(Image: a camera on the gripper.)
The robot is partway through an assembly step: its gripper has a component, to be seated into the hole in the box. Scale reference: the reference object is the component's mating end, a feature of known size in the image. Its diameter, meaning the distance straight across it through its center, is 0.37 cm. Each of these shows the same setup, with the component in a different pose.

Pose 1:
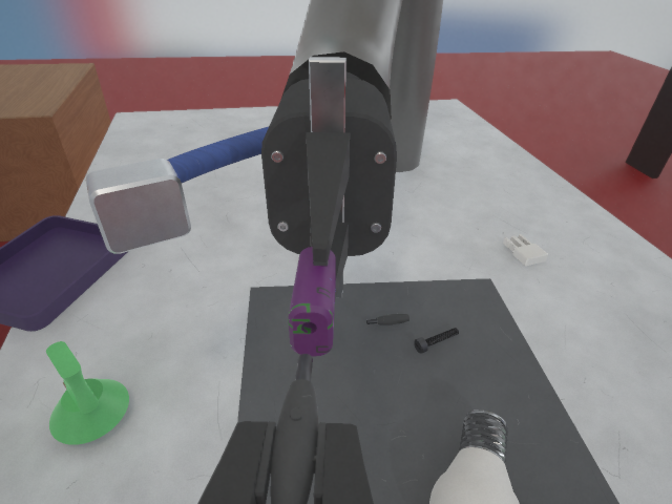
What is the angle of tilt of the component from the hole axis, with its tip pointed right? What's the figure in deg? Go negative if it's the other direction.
0
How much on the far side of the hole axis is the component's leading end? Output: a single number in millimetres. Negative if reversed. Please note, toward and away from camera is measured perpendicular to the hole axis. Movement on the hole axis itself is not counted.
0.0

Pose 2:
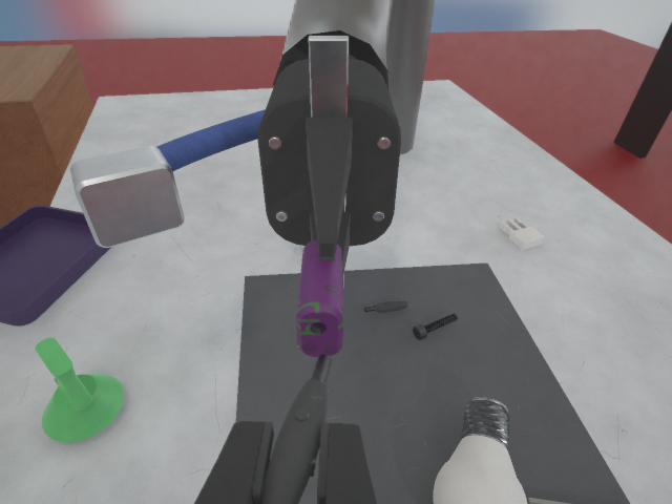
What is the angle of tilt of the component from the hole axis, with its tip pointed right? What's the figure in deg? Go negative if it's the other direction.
13
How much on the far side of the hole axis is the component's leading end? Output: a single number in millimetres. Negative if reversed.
4.0
